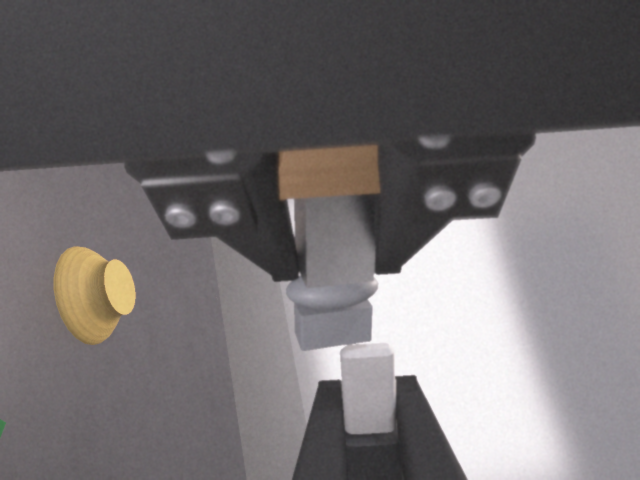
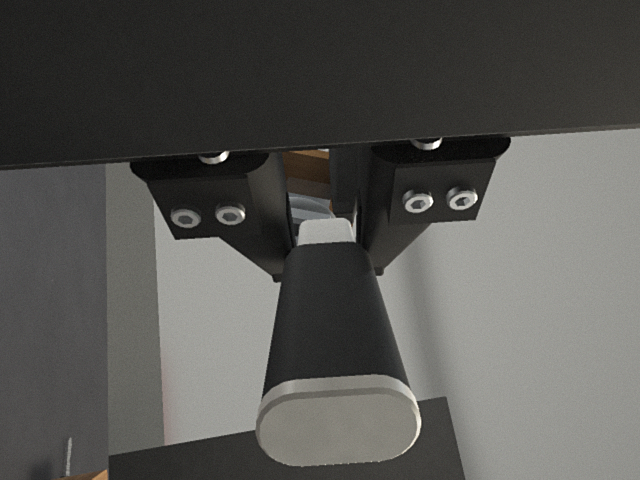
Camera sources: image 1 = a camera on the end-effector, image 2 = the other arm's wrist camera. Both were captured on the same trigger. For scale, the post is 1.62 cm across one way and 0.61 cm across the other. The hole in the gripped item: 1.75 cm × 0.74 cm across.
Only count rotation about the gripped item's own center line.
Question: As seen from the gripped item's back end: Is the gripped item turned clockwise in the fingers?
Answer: no
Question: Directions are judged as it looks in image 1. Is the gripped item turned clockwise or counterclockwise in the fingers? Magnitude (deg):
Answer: counterclockwise, 14°
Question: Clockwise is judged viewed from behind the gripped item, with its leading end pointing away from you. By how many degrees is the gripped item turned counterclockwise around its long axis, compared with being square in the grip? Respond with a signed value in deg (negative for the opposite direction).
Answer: +14
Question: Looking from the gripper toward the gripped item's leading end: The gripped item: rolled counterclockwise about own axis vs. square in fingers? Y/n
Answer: yes
